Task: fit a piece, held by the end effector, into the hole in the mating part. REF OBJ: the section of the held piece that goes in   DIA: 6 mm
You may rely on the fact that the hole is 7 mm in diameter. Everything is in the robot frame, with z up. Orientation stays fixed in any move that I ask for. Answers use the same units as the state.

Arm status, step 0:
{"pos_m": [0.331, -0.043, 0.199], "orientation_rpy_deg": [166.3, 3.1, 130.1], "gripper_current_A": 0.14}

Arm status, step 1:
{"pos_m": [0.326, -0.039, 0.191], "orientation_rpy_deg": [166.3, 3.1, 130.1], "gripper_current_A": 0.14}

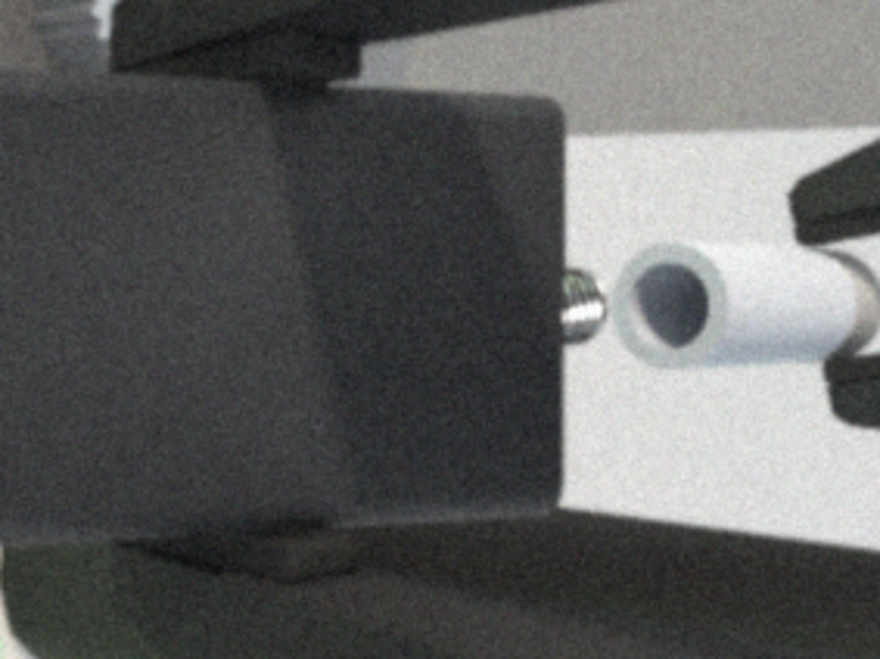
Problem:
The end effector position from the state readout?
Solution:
[0.326, -0.039, 0.191]
